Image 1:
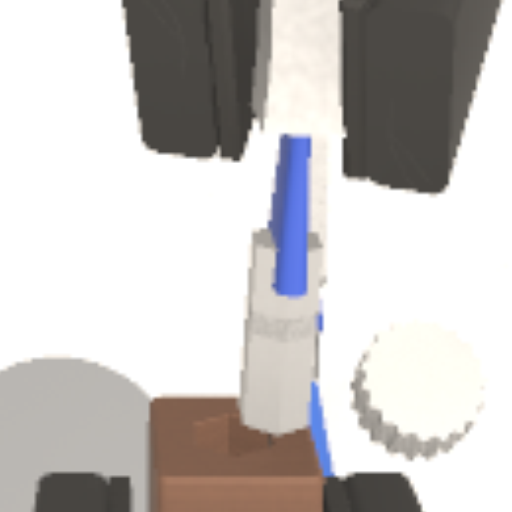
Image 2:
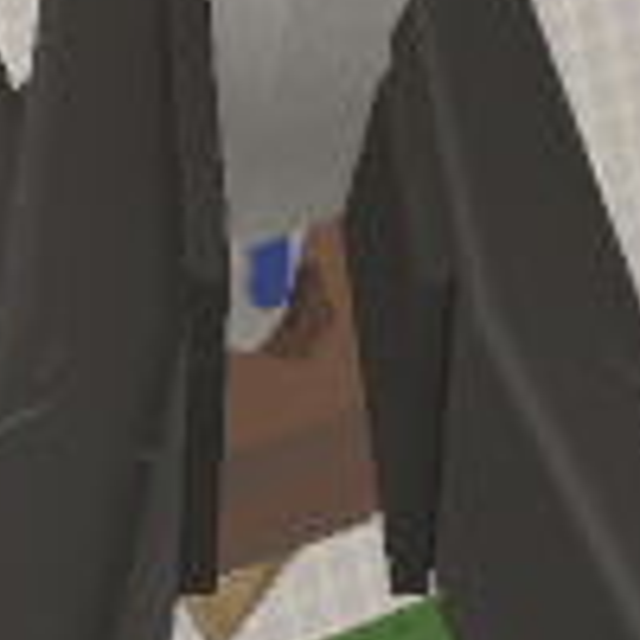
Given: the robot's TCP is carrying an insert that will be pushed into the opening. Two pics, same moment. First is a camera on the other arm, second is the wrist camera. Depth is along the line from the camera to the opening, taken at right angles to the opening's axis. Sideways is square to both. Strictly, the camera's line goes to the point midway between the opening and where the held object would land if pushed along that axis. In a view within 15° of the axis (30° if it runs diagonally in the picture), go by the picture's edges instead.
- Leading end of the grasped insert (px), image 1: (272, 417)
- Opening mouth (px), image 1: (232, 434)
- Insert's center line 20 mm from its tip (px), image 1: (292, 180)
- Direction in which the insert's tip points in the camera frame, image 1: [-0.05, 0.97, 0.23]
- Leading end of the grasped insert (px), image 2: (236, 306)
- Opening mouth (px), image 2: (283, 307)
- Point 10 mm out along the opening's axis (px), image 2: (304, 250)
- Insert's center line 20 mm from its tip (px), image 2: (259, 189)
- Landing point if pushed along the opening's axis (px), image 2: (233, 315)
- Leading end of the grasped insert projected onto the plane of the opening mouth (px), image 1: (272, 437)
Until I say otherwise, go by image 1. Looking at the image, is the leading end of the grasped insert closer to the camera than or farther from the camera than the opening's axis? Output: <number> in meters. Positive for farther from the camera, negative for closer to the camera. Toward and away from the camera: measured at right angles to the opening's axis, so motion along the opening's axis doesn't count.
-0.0001
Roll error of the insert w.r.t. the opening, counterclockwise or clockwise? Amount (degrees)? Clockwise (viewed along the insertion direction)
1° counterclockwise
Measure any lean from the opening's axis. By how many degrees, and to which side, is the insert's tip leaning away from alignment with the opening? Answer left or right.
3 degrees, left
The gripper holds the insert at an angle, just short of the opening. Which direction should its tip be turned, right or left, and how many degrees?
Right, 3 degrees
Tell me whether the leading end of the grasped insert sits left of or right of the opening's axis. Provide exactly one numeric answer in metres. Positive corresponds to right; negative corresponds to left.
0.0031
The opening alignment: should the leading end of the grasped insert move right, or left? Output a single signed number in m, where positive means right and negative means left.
-0.0031
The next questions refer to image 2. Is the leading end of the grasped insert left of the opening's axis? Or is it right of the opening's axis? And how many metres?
0.0027 m left
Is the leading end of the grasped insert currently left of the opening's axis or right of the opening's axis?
Left
